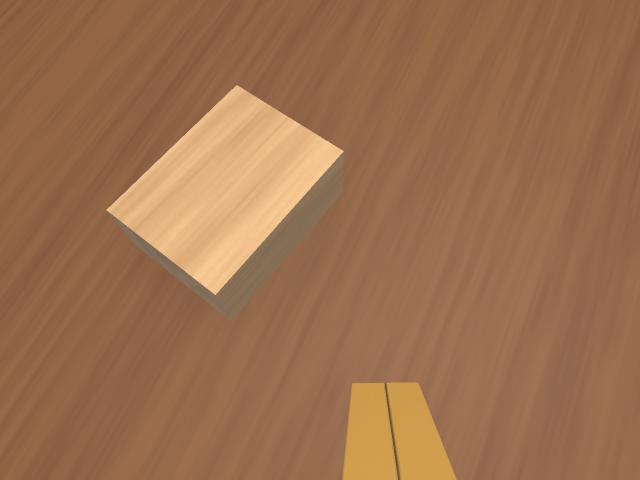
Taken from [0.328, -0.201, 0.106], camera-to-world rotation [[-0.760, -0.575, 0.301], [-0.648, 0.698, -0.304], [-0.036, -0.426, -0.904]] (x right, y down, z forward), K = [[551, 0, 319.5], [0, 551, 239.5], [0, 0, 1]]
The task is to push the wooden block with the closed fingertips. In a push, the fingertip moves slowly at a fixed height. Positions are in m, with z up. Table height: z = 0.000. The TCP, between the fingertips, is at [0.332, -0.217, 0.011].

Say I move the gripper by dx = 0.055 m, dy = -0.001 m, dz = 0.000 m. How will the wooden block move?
It slides, and turns clockwise by about 50° (seen from above).

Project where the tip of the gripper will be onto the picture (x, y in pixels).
[165, 208]
